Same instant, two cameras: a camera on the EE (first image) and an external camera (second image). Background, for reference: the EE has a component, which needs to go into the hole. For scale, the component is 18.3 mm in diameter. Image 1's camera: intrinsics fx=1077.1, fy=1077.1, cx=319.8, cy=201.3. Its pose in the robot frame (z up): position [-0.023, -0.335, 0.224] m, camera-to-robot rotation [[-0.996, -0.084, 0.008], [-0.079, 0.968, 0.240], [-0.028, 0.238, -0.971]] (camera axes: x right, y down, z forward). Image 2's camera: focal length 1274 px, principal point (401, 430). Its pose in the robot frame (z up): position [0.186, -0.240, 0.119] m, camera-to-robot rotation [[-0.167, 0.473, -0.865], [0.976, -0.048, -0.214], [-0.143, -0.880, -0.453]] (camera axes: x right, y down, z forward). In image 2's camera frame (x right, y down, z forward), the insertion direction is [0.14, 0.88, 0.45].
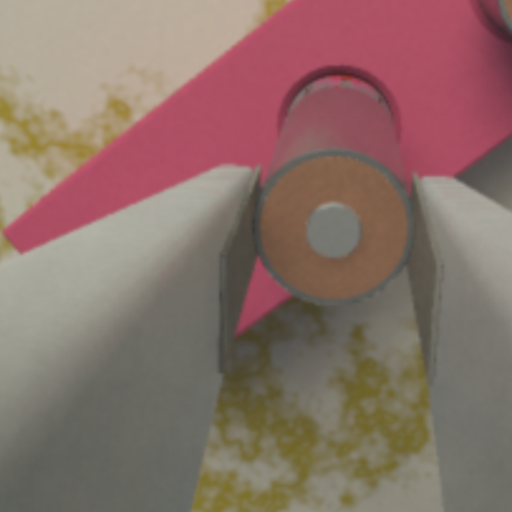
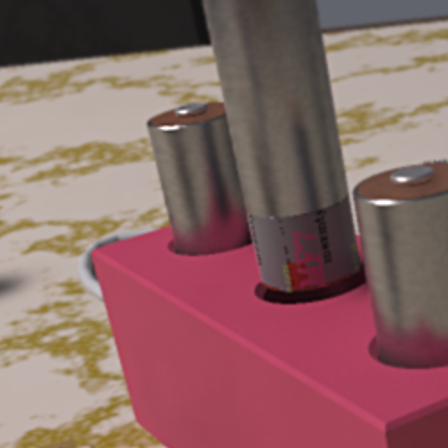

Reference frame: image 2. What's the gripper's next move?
It's lined up and straight, so slide it straight in.

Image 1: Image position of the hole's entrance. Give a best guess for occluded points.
(339, 127)

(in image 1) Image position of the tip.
(339, 128)

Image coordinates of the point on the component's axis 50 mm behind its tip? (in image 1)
(335, 197)

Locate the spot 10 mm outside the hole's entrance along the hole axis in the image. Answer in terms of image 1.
(338, 138)

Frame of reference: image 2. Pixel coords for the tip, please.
(311, 273)

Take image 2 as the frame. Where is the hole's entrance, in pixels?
(312, 281)

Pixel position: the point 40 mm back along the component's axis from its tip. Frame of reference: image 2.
(268, 47)

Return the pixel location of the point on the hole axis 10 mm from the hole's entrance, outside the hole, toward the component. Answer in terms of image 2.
(302, 228)

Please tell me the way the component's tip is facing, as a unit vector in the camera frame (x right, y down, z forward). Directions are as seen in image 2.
[0.14, 0.88, 0.45]

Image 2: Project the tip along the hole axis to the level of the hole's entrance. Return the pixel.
(312, 281)

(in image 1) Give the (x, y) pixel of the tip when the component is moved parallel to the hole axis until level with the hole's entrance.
(339, 127)
